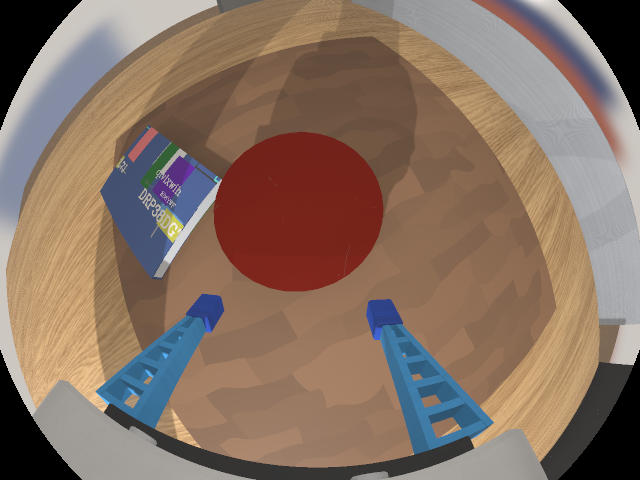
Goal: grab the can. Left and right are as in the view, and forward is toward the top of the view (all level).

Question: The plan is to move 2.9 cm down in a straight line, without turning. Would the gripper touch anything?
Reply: No.
